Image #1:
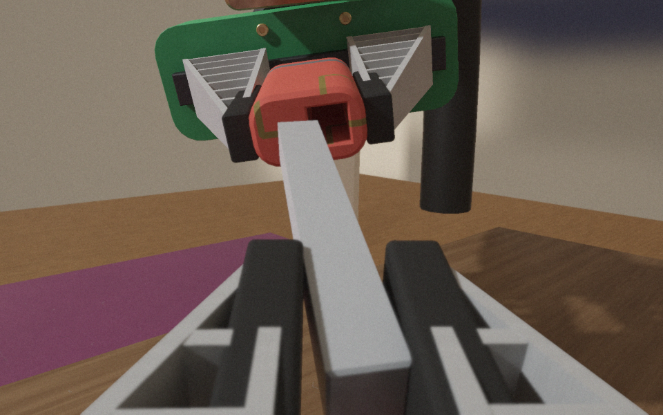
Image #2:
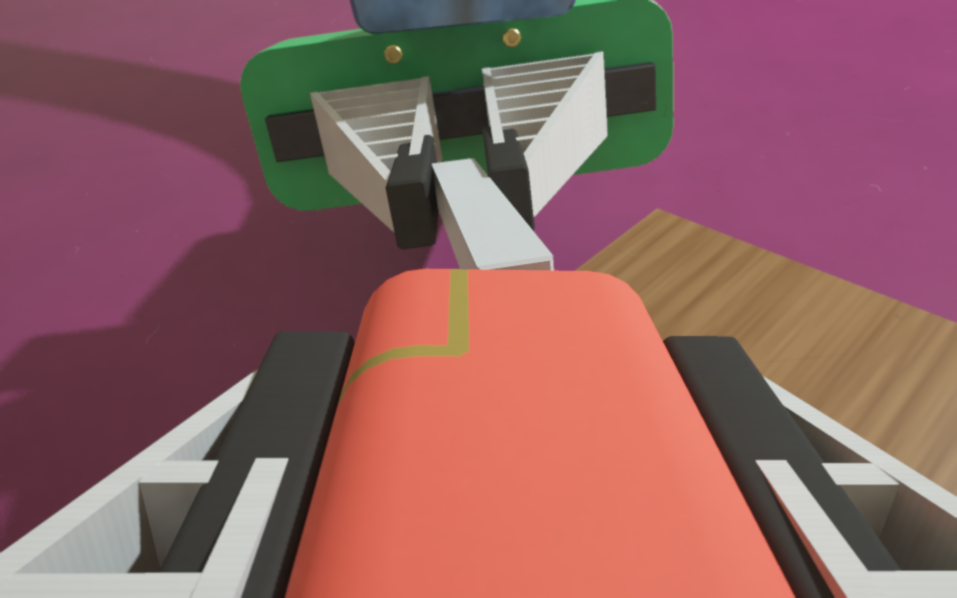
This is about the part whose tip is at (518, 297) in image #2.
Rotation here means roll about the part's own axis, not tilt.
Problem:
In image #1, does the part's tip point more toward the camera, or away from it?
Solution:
away

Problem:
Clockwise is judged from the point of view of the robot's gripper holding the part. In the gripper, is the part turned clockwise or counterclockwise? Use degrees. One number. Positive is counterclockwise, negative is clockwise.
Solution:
+2
